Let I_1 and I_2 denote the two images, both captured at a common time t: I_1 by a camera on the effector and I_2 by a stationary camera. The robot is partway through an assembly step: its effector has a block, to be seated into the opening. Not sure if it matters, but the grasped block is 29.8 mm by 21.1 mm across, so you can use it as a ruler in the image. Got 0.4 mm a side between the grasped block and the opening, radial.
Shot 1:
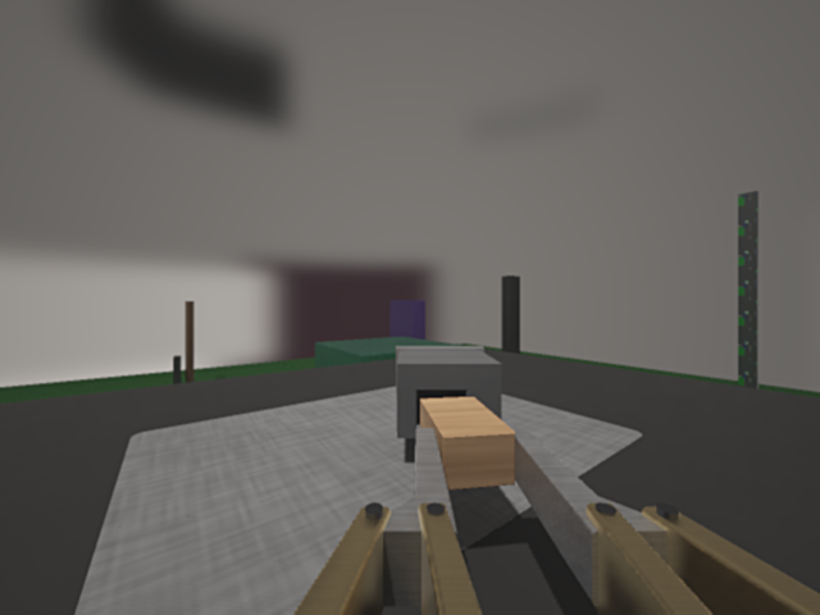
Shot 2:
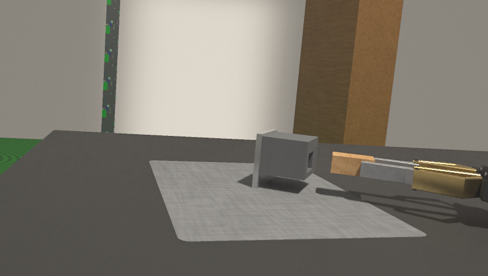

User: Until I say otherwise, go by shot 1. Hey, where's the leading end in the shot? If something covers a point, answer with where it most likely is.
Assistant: (446, 417)
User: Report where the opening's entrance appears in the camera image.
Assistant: (441, 408)
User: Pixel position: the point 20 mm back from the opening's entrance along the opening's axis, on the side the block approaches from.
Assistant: (445, 419)
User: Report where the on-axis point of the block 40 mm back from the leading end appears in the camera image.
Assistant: (471, 450)
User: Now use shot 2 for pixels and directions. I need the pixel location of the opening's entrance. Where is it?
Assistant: (310, 161)
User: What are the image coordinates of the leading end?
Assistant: (331, 161)
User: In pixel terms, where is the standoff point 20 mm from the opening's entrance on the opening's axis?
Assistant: (326, 163)
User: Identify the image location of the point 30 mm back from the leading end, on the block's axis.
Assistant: (356, 165)
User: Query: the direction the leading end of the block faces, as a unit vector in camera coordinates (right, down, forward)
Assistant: [-0.97, -0.12, 0.20]
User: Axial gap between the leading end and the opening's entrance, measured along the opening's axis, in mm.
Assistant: 25.6 mm
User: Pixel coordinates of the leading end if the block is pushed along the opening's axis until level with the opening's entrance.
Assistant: (310, 158)
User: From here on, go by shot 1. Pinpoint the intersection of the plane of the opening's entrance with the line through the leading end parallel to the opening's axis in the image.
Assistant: (441, 402)
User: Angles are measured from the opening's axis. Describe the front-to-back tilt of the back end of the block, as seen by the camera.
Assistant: Leaning away from the camera
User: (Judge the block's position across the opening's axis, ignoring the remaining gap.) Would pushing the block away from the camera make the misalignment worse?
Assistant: No
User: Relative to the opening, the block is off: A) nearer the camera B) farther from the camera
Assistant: A
